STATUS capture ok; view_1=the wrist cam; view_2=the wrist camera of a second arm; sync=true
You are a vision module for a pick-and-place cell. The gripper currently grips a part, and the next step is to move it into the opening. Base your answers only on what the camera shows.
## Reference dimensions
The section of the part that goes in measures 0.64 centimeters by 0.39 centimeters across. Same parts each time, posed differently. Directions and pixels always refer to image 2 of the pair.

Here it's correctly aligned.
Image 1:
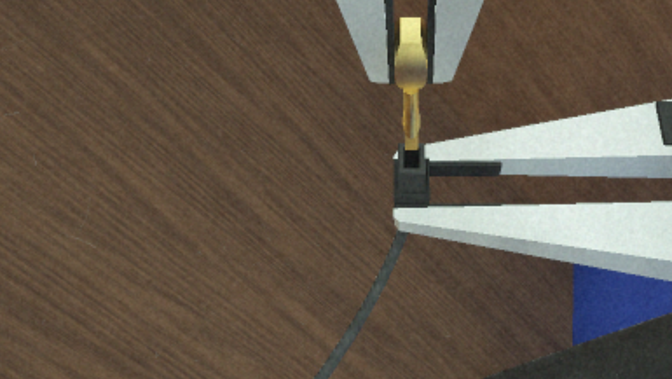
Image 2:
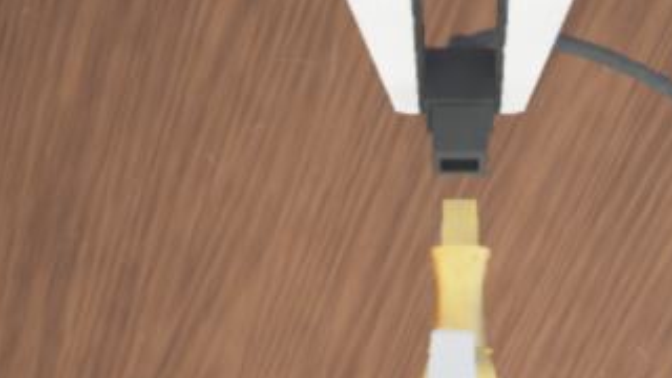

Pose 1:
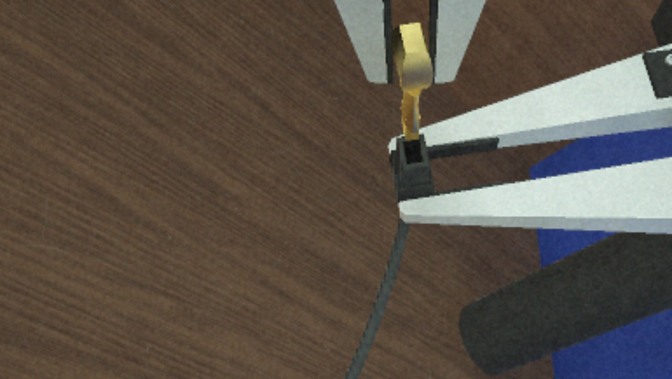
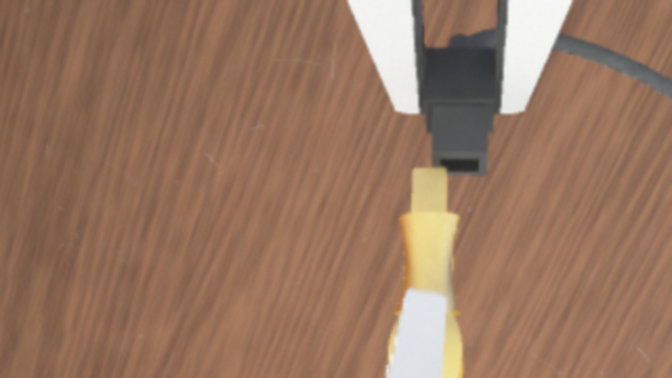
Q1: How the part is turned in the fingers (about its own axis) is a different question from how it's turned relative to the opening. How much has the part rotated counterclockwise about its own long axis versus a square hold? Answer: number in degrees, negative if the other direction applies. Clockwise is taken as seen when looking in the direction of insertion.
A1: 11
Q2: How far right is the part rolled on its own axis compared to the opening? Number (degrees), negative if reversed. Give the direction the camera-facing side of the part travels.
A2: -2
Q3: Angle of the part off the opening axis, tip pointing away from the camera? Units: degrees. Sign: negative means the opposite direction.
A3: 0
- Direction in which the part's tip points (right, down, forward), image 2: [0.00, -0.89, 0.45]
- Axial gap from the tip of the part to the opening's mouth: 1.6 mm
